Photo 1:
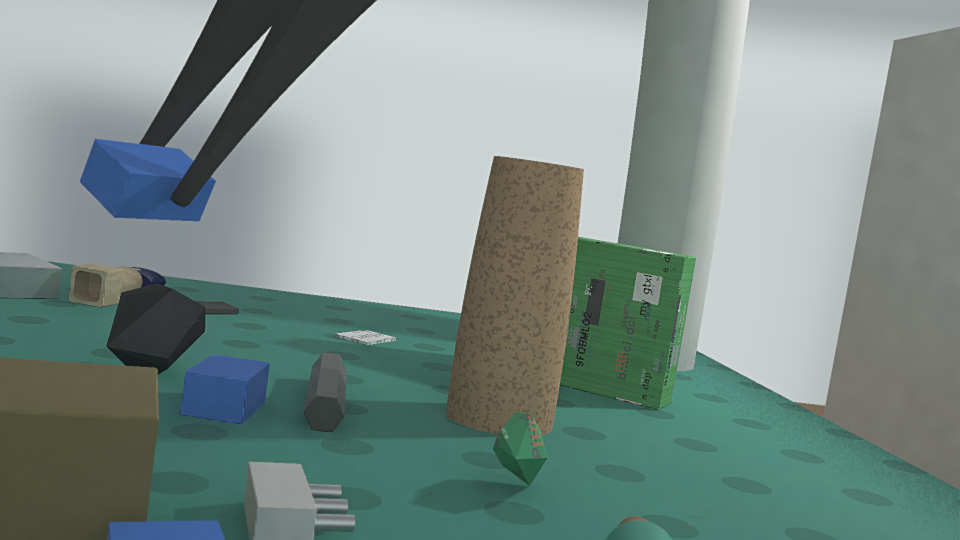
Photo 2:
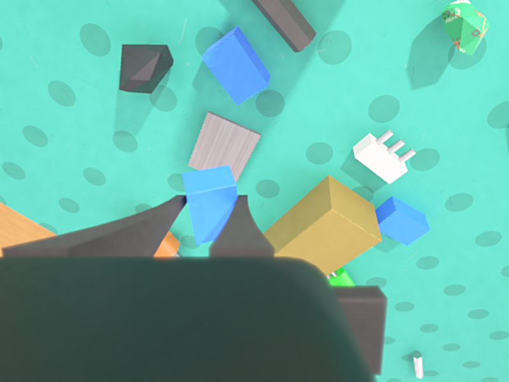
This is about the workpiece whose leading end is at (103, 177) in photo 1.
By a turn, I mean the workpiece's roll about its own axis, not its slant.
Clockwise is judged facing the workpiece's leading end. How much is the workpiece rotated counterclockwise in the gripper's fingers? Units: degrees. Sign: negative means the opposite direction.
-16
